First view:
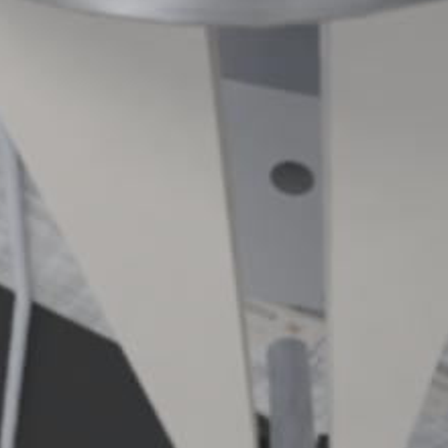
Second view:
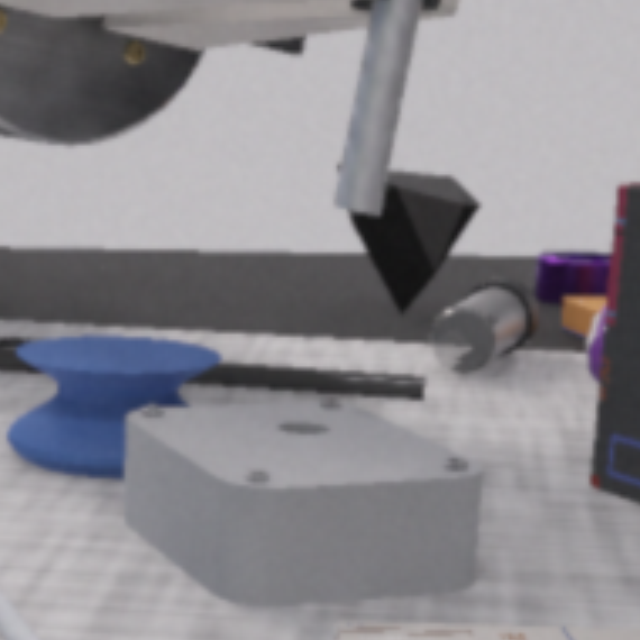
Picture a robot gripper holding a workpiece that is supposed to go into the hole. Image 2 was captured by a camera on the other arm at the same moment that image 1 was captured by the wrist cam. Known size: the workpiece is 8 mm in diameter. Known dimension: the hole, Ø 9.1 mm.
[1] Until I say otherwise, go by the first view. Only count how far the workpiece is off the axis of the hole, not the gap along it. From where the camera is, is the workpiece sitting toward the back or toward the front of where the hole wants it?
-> back
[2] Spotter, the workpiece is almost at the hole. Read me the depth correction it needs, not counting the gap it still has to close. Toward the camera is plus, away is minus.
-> +6 mm
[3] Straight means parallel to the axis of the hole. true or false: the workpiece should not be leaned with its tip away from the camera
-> true
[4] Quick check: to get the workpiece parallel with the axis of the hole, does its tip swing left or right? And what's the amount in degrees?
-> right, 10.0°
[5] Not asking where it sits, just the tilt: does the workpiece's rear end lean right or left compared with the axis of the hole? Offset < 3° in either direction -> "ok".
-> right
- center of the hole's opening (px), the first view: (292, 178)
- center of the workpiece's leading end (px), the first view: (287, 351)
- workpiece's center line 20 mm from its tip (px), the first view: (293, 437)
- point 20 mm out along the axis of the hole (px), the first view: (278, 253)
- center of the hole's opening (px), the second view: (303, 428)
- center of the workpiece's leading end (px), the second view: (356, 211)
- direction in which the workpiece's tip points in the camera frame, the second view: [-0.18, 0.97, 0.17]
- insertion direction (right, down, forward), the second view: [-0.03, 0.96, 0.27]
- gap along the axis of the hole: 38 mm
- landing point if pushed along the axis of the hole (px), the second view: (343, 434)
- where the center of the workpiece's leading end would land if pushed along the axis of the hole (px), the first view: (312, 205)
